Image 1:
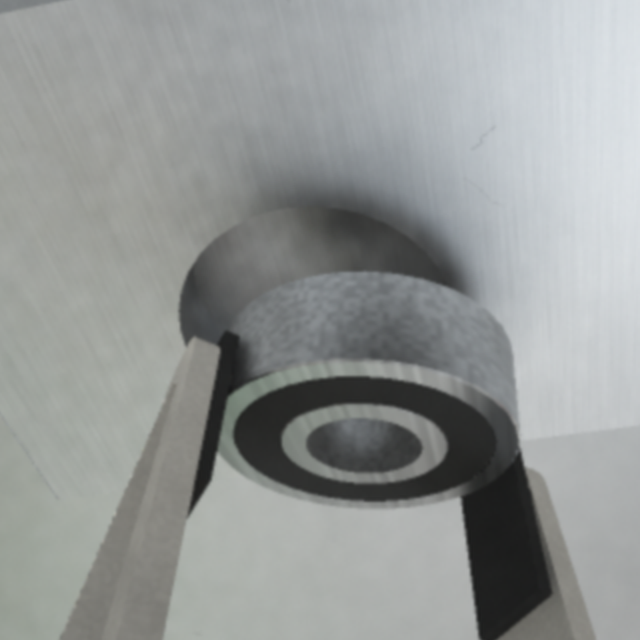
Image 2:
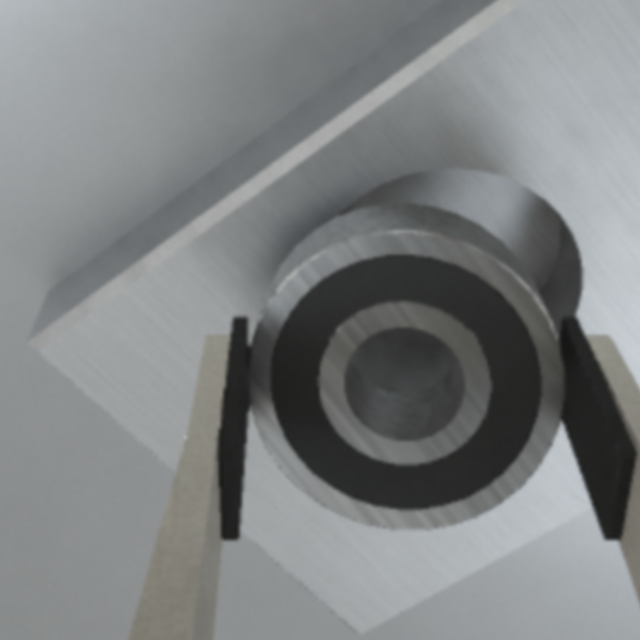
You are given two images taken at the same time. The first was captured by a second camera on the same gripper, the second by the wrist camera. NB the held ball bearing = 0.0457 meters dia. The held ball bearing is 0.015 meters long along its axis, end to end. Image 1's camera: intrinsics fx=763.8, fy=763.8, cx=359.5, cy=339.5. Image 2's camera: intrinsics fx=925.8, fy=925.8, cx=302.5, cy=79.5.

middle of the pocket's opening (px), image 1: x=316, y=328
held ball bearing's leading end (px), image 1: x=367, y=365
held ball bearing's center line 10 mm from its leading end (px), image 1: x=365, y=420
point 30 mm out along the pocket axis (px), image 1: x=307, y=462
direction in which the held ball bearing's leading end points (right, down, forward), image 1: [0.04, -0.81, 0.58]
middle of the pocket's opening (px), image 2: x=444, y=290
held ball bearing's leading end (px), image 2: x=402, y=342
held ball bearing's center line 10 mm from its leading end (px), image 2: x=403, y=370
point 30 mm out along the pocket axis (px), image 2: x=475, y=421
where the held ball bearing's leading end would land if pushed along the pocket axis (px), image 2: x=396, y=308
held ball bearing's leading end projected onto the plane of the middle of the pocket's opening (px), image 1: x=367, y=331
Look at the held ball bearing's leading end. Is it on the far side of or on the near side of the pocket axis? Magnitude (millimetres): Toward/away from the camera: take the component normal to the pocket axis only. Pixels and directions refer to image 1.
far side, 0.3 mm
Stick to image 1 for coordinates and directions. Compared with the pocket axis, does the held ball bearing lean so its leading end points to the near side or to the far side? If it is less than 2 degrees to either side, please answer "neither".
near side
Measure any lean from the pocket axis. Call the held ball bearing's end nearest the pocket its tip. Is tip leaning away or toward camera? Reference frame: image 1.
toward
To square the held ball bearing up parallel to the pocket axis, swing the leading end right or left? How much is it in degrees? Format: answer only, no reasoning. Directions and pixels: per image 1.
left, 2 degrees
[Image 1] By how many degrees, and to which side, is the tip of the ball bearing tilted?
2° to the right
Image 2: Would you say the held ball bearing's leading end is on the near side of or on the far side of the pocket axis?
far side
